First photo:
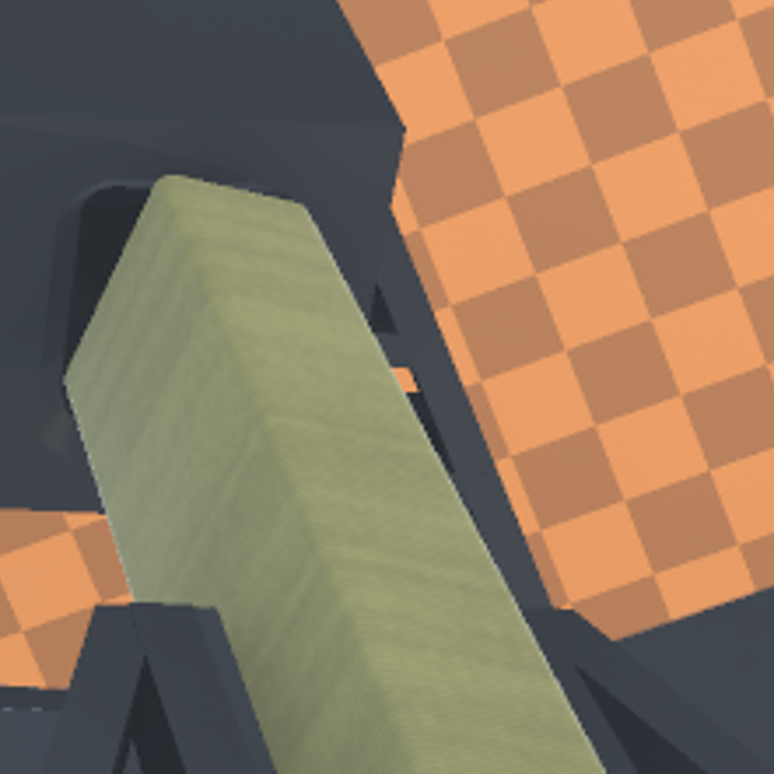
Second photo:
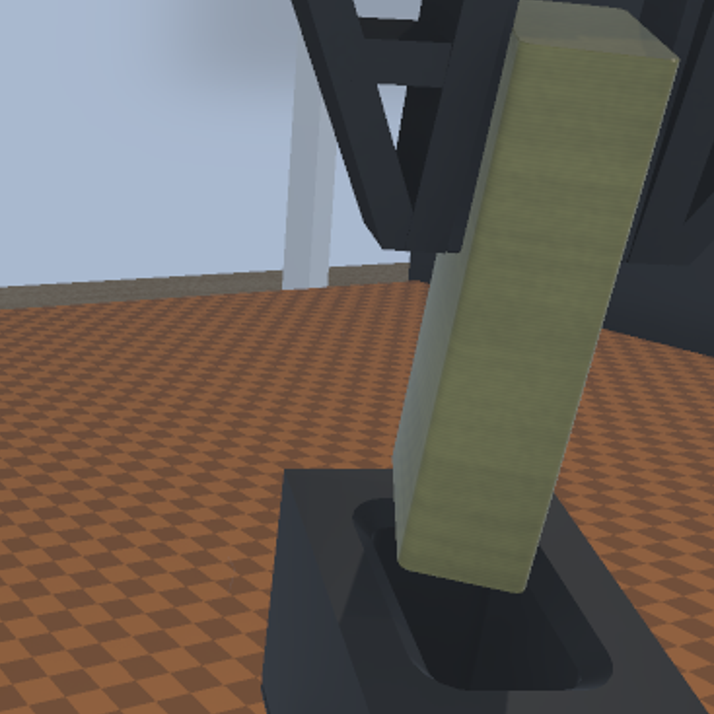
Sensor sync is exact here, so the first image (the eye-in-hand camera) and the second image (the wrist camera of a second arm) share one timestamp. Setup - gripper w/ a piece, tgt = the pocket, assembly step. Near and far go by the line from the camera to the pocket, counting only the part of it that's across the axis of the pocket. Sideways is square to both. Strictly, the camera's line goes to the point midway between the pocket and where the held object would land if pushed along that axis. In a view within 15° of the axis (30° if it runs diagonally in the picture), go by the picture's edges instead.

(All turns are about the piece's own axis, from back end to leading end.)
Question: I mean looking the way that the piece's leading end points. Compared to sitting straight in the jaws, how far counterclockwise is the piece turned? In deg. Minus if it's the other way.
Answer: -15

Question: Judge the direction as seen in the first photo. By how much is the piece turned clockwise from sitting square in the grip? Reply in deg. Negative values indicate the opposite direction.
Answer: 15

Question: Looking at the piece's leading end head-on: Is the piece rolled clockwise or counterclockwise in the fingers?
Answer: counterclockwise

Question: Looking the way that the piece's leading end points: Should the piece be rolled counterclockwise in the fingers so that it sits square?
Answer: yes
